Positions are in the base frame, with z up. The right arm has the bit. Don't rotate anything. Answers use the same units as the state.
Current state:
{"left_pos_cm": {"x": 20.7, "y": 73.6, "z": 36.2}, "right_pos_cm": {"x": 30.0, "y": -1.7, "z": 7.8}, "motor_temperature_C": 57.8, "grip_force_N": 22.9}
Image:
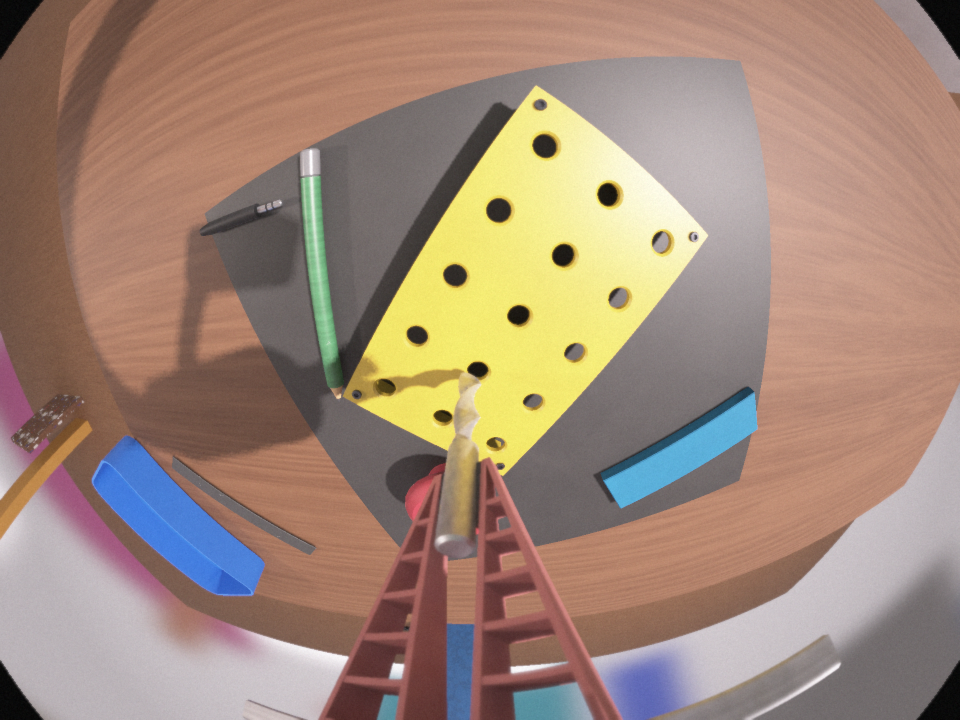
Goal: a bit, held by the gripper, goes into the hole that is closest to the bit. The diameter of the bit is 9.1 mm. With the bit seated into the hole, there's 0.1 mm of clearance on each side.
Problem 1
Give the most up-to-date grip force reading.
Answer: 22.9 N
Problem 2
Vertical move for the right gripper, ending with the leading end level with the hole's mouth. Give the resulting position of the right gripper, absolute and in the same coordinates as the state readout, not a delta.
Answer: {"x": 30.0, "y": -1.7, "z": 7.2}
